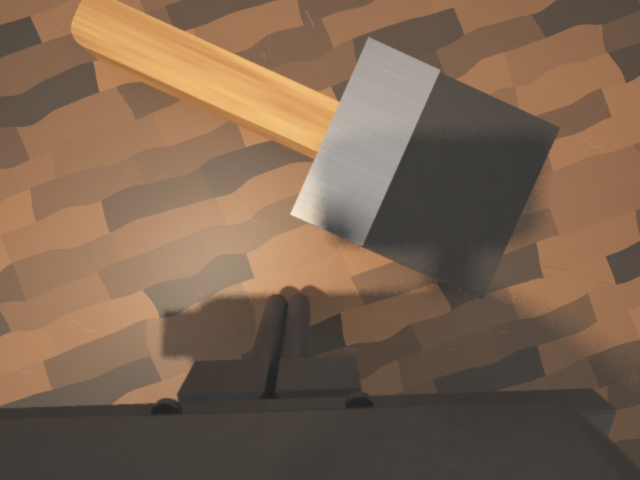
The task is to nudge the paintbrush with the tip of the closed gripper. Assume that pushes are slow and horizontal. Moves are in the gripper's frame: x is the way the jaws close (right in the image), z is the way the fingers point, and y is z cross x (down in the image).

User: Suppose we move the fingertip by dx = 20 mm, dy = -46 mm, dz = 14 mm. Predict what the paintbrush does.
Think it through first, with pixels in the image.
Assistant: The push goes from (289, 312) to (341, 173).
In the image, it goes mostly up.
The center of mass is at (352, 144).
The push's line passes through the center of mass.
Pushing up, through the center of mass, slides it with almost no turn.
Answer: It slides along with almost no turn.
